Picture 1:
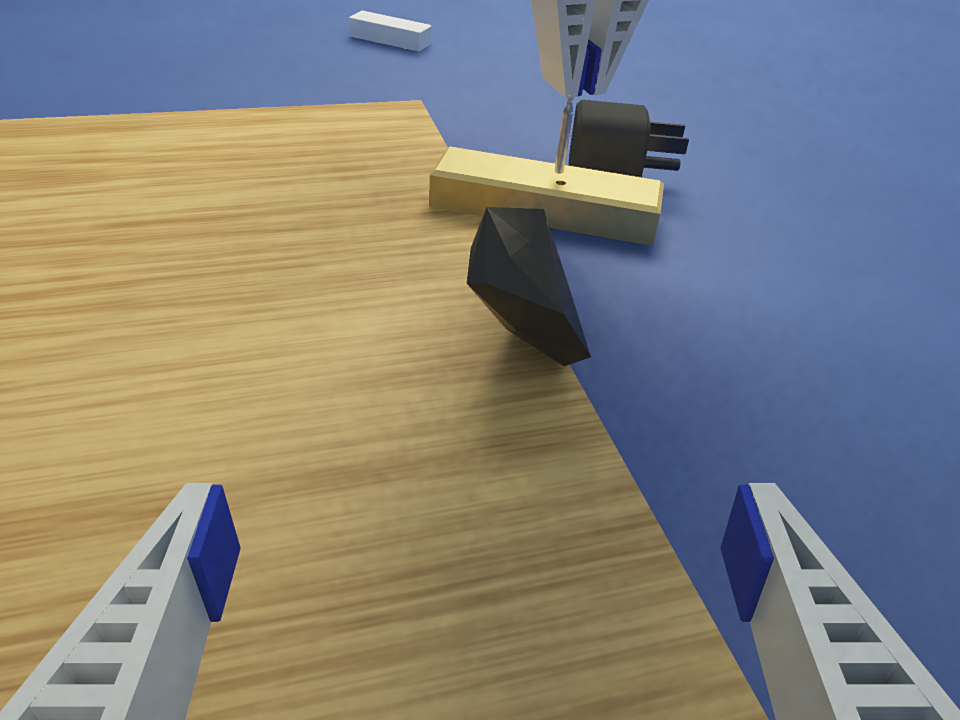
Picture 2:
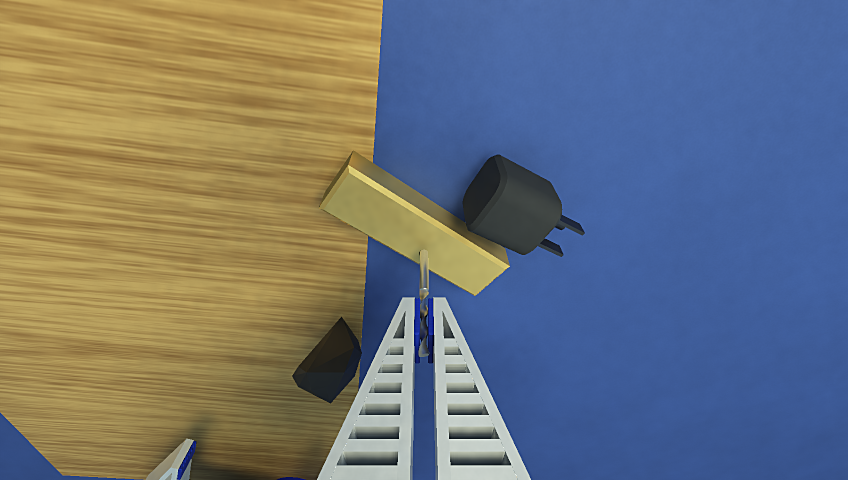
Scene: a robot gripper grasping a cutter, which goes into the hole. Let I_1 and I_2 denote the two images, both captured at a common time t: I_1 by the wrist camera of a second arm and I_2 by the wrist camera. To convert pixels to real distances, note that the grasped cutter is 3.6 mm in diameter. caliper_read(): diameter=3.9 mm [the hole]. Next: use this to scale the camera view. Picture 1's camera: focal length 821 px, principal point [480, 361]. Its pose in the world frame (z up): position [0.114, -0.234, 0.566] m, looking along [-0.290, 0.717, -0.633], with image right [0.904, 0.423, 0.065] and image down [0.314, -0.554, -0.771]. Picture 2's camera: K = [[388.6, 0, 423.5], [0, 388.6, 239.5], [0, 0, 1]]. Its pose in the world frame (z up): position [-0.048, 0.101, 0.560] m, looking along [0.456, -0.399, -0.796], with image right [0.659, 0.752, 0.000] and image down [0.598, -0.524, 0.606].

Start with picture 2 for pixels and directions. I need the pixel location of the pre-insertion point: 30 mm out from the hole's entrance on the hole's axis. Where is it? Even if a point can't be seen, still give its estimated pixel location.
[423, 303]
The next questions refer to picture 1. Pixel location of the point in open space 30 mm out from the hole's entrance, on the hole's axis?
[572, 103]
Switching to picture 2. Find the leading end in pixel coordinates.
[424, 252]
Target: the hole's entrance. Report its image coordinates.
[423, 253]
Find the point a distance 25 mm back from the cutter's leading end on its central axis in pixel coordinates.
[424, 295]
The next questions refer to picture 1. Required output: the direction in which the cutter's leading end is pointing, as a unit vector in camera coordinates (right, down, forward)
[-0.07, 0.76, 0.65]
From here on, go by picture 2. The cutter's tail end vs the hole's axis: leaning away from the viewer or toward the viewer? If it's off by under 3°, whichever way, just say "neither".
neither
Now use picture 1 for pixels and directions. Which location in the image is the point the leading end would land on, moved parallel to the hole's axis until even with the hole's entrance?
[558, 179]
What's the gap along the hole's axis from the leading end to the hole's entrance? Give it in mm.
2.8 mm
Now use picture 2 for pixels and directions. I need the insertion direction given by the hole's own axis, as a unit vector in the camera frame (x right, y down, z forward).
[0.00, -0.61, 0.80]
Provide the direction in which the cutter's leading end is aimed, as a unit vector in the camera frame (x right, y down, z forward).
[0.00, -0.62, 0.78]
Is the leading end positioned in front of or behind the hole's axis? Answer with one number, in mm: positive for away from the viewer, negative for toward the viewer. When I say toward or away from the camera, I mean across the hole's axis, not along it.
-2.9
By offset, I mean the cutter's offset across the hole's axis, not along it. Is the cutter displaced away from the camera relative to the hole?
No
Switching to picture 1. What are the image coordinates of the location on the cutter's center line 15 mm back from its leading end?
[564, 133]
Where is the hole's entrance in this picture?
[561, 182]
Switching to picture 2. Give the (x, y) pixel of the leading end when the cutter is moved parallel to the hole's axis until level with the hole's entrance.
[424, 248]
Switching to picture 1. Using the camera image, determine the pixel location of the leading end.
[558, 172]
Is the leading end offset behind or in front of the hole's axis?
Behind
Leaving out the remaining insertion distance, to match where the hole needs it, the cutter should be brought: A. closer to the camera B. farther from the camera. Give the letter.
A
